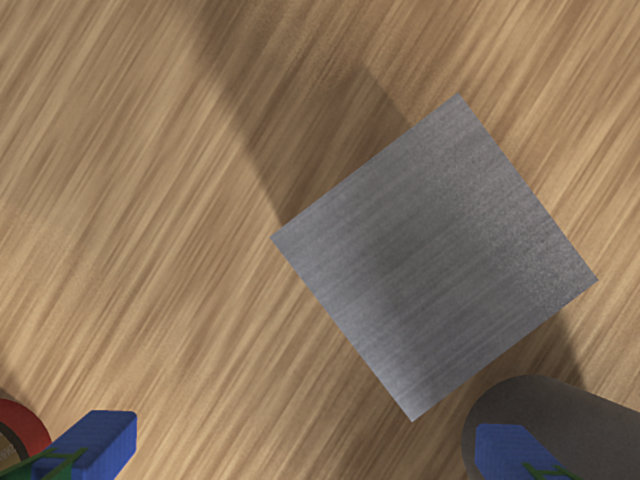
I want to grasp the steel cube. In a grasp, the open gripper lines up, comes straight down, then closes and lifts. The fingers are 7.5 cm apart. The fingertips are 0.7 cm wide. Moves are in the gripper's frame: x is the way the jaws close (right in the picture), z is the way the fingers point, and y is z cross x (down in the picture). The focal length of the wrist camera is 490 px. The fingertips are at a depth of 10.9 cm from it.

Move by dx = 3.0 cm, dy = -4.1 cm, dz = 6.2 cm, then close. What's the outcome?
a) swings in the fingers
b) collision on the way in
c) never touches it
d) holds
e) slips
b

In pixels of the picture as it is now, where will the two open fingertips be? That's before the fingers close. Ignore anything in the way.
(293, 243) and (509, 251)

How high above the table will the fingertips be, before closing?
2.4 cm
